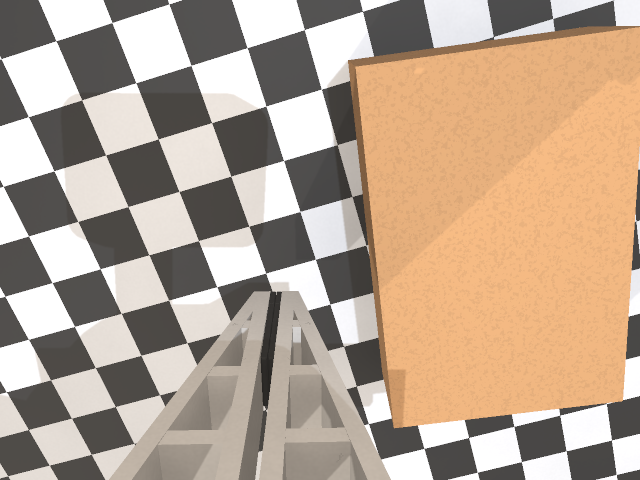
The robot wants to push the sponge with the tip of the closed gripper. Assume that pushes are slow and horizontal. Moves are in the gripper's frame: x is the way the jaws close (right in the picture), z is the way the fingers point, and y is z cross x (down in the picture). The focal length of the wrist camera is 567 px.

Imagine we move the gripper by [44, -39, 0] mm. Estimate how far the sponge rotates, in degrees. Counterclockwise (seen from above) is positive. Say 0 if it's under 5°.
-26
